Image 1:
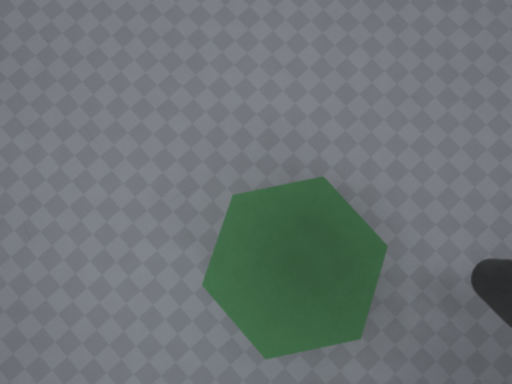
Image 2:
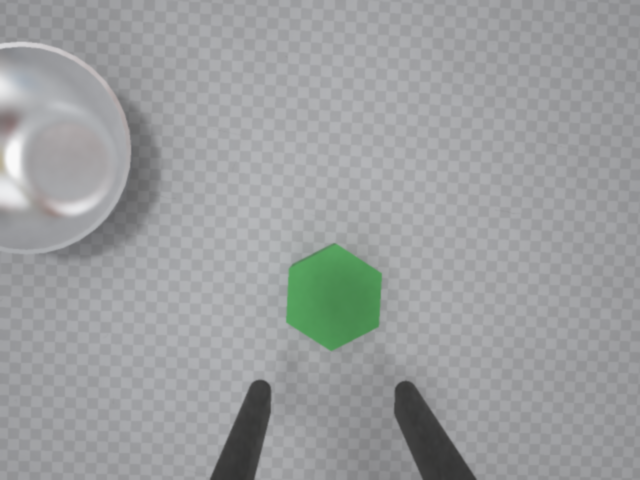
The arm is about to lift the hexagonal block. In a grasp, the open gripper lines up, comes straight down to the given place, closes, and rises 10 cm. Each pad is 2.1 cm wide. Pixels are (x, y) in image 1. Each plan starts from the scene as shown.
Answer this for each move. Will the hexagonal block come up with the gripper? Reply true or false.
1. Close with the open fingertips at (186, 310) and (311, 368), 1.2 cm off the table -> false
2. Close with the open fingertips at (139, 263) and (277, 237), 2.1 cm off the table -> false
